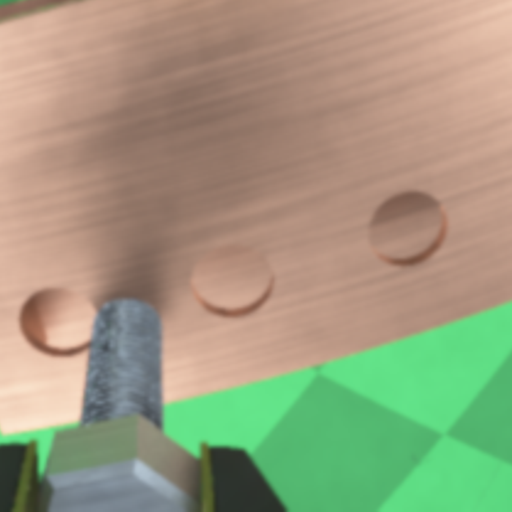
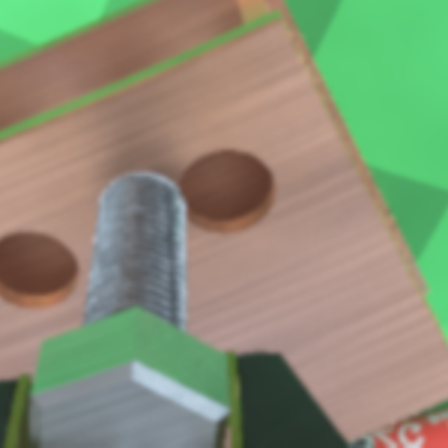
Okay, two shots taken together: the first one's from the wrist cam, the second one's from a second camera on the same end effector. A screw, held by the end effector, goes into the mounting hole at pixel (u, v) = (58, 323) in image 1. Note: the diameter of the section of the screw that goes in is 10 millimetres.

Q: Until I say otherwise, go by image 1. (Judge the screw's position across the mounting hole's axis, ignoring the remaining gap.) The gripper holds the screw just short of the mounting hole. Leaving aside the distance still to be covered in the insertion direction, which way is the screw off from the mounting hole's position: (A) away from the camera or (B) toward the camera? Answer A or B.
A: B
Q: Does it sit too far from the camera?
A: No.
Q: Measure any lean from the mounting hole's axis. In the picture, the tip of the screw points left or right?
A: left
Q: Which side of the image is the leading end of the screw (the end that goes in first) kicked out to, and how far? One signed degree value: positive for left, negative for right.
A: 2°
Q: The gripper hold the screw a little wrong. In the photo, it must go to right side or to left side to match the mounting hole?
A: Left side
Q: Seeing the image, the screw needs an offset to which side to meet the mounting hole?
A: The left
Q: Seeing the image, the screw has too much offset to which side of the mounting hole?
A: The right
